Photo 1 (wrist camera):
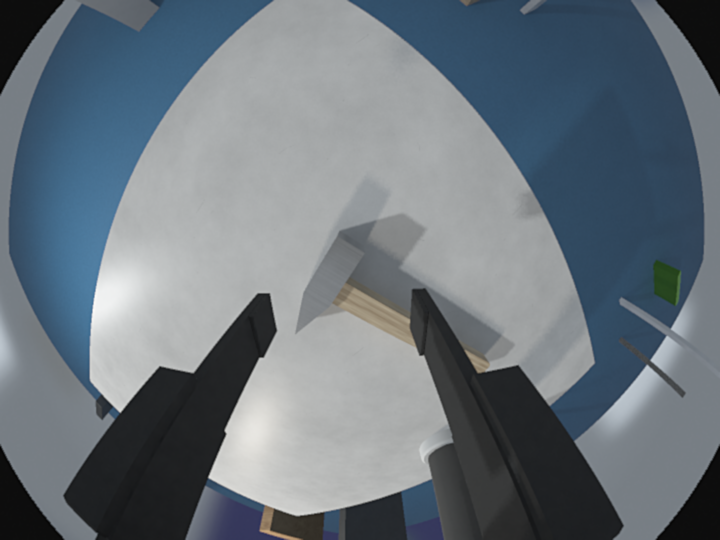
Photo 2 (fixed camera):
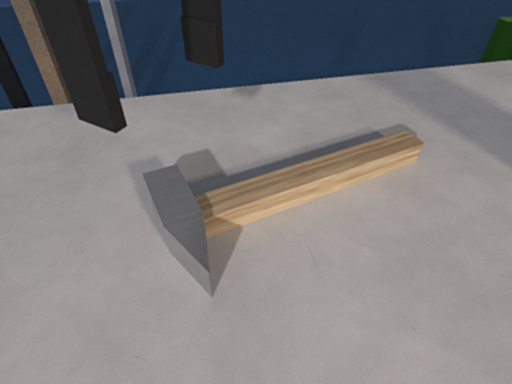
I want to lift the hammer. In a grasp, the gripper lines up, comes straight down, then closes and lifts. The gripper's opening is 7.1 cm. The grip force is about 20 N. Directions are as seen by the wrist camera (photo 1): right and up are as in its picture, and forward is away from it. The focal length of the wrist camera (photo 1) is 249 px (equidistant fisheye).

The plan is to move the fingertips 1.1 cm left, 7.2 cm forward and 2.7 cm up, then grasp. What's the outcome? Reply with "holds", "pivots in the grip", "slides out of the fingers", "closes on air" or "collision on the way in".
holds

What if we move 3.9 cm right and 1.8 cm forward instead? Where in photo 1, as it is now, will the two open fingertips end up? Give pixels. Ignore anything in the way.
(349, 308) and (465, 302)

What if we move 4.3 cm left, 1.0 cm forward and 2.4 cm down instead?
(219, 343) and (329, 348)

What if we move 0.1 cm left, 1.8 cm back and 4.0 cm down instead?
(266, 395) and (411, 395)

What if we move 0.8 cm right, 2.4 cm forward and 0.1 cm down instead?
(299, 307) and (415, 303)

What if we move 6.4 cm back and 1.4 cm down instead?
(211, 390) and (452, 392)

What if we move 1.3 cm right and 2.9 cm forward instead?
(308, 305) and (421, 301)

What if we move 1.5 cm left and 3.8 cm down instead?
(254, 375) and (379, 378)

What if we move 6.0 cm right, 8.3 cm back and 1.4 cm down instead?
(432, 444) and (625, 374)
